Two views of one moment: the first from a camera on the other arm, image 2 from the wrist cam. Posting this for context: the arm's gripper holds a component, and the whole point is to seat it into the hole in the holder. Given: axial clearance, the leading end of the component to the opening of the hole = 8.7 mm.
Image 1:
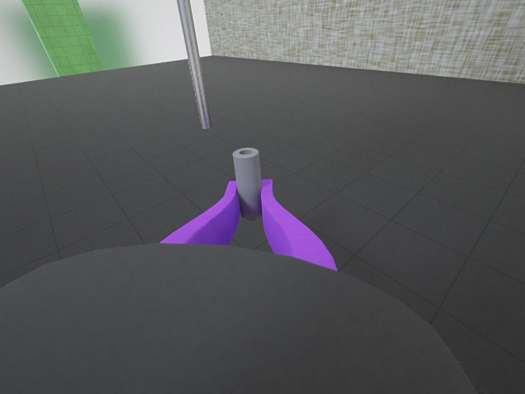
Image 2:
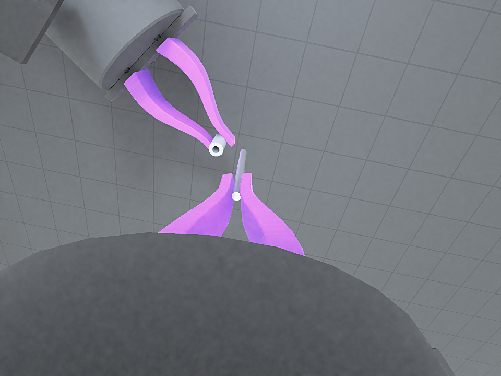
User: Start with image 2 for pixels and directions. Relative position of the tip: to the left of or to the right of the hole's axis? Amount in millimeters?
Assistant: Right, 21.3 mm
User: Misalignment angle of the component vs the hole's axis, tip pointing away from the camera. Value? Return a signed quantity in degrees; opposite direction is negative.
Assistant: 0
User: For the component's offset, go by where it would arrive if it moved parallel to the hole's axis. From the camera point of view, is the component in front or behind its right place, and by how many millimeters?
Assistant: In front, 8.9 mm
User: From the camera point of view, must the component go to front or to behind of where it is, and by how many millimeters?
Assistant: To behind, 8.9 mm
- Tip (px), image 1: (206, 127)
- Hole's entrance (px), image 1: (245, 152)
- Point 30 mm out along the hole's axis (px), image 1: (237, 79)
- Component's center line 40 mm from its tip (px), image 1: (188, 26)
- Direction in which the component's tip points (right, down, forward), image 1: [0.07, 0.85, 0.52]
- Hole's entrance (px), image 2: (215, 149)
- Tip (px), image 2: (243, 152)
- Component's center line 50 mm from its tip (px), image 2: (239, 180)
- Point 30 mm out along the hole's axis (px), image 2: (209, 163)
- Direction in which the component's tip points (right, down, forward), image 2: [0.03, -0.47, 0.88]
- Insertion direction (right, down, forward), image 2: [0.03, -0.47, 0.88]
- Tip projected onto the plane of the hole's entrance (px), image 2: (244, 148)
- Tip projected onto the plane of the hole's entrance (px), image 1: (210, 144)
